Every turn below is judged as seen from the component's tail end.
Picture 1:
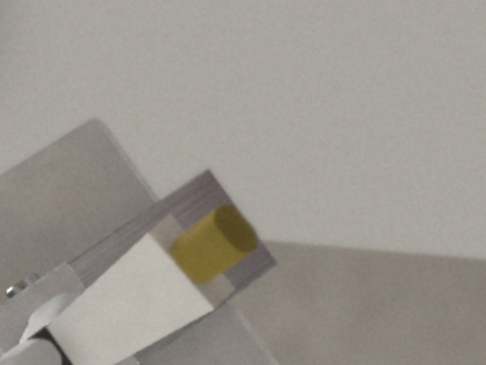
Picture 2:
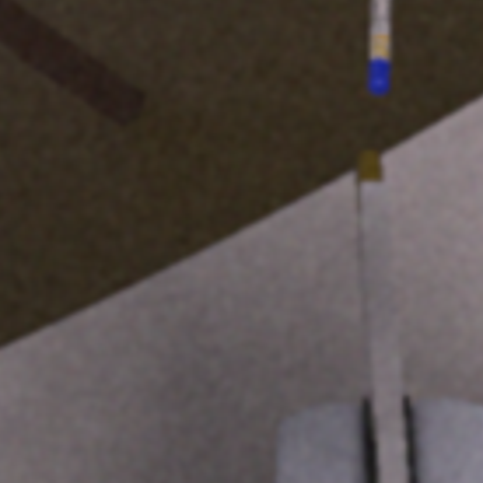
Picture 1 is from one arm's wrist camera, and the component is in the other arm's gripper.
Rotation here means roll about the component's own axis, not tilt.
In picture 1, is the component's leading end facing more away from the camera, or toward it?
Toward
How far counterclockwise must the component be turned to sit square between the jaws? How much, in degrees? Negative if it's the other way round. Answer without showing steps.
+6
